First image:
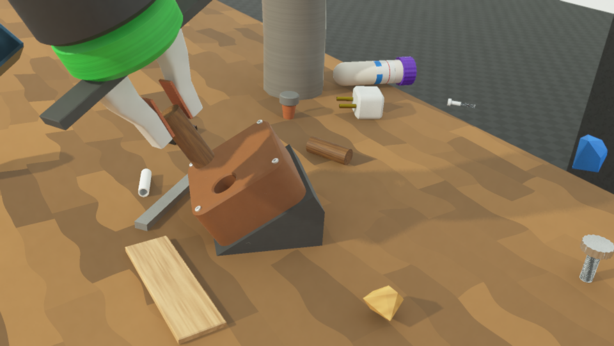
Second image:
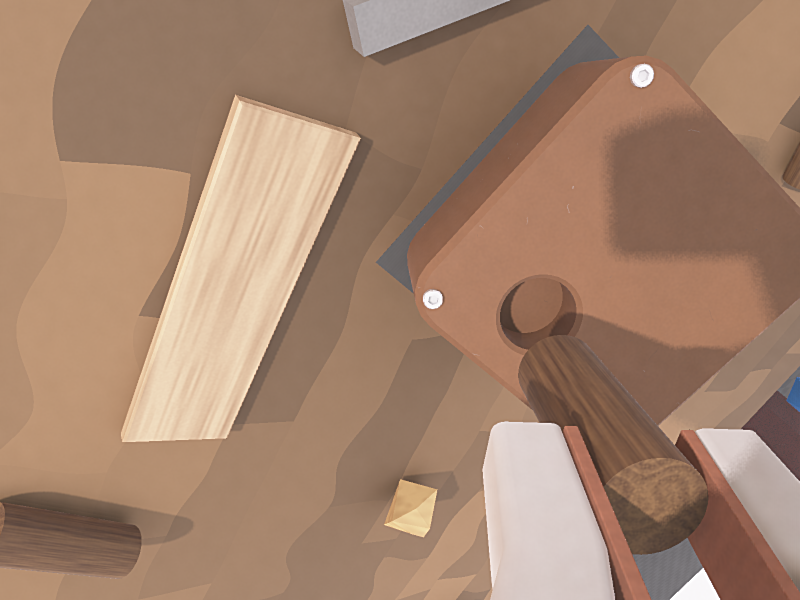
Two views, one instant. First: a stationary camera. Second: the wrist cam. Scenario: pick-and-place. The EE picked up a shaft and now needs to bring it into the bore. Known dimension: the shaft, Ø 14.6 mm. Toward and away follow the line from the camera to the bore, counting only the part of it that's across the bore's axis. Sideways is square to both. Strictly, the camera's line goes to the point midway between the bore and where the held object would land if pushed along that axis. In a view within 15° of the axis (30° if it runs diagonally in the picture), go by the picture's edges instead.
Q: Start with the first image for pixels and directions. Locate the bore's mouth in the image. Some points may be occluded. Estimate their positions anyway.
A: (224, 182)

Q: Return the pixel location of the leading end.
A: (204, 160)

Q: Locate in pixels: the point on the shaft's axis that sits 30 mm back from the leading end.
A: (176, 123)

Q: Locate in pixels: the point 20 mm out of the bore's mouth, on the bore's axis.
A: (206, 160)

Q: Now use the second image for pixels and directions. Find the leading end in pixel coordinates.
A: (557, 371)

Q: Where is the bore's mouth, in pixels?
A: (539, 316)

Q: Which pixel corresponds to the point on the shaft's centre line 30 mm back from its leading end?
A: (623, 467)

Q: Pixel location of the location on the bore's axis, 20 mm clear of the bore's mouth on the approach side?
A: (567, 354)

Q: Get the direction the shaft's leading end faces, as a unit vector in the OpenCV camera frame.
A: [-0.06, -0.33, 0.94]

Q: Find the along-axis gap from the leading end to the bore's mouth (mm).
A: 22.4 mm

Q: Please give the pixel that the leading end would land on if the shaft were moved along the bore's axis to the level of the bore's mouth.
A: (527, 326)

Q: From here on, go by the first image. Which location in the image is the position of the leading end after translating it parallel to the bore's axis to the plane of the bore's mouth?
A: (224, 185)

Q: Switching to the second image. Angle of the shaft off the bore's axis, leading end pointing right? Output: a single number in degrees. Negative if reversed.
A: -1

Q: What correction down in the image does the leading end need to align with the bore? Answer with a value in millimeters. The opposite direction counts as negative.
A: -2.3

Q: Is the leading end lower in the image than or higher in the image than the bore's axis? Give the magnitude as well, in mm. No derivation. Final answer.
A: lower, 2.3 mm

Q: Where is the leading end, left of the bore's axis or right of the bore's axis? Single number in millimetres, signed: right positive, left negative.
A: -2.4

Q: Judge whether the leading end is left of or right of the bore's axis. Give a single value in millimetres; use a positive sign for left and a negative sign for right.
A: 2.4
